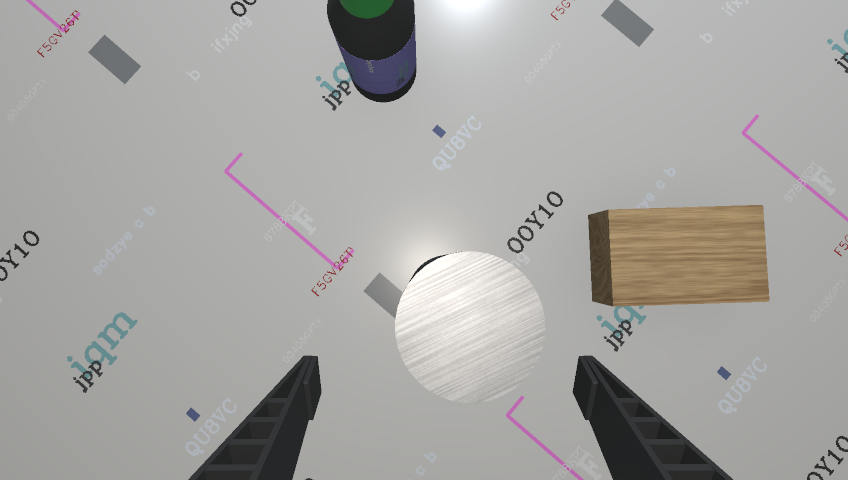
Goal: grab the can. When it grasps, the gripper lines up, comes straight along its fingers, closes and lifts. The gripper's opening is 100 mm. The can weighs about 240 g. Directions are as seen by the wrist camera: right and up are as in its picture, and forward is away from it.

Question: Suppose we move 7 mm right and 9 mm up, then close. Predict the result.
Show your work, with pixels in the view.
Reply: Open fingertips: [338, 351] and [593, 352]
Their height above the table: 116 mm
Way in: clear.
The fingers overlap it by 22 mm from their tips.
Width at the pads: 51 mm
Once gripped, the pads press on it about 10° from head-on.
Weight: about 240 g
Center of mass: [455, 305]
The pads can hold that.
Answer: It's held firmly, and lifts cleanly.

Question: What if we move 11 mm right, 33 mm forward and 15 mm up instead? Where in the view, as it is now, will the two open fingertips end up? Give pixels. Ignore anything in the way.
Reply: [360, 320] and [573, 320]

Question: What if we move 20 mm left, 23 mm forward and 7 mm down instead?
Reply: [286, 373] and [511, 373]
